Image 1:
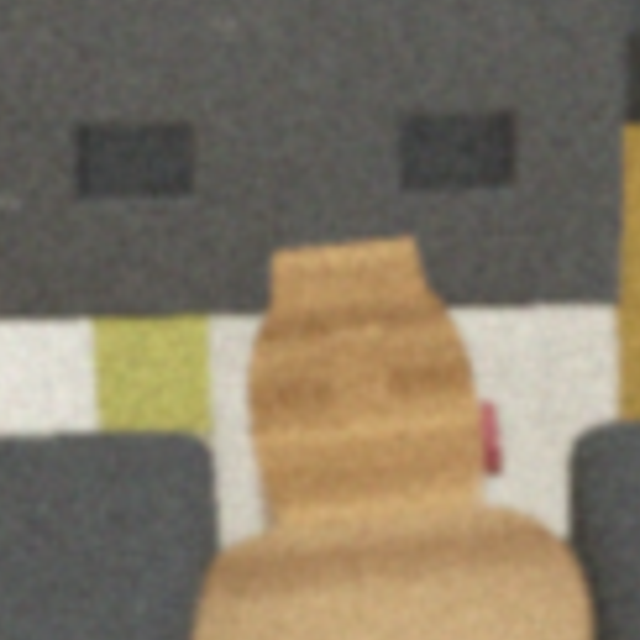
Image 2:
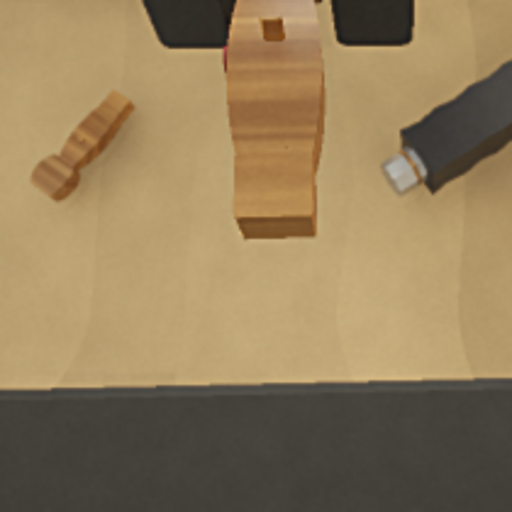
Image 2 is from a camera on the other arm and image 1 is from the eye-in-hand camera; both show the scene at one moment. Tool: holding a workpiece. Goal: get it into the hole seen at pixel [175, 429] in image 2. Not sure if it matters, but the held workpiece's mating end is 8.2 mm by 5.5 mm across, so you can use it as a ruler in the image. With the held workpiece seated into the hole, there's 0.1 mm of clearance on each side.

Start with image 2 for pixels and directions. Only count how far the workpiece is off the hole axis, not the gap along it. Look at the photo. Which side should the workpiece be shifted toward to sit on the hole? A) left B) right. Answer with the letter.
A
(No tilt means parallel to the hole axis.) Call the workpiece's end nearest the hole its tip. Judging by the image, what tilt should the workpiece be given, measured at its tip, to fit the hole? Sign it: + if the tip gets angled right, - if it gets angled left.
-2°
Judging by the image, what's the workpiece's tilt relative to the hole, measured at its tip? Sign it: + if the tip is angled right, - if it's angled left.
2°
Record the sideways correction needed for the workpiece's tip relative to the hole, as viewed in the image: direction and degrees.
Left, 2°
